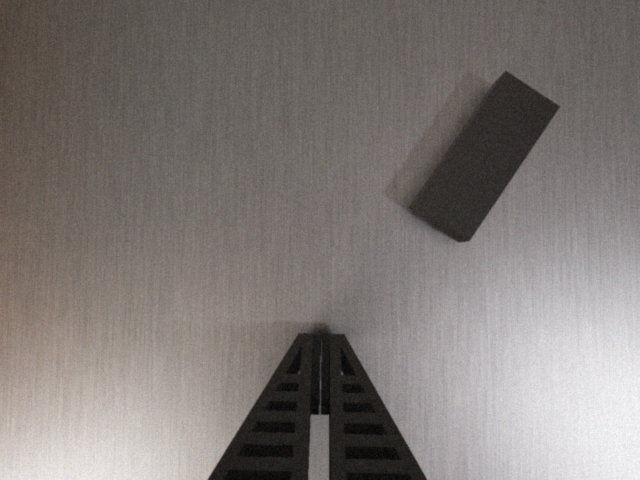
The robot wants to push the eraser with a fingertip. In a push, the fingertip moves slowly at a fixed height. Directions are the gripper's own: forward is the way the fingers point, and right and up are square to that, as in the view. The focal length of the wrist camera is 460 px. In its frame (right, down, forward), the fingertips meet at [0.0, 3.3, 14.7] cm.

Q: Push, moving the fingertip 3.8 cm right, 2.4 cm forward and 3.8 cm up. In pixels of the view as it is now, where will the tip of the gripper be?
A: [441, 204]

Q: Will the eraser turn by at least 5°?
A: No.

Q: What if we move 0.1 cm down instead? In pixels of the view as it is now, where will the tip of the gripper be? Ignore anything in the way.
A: [321, 344]
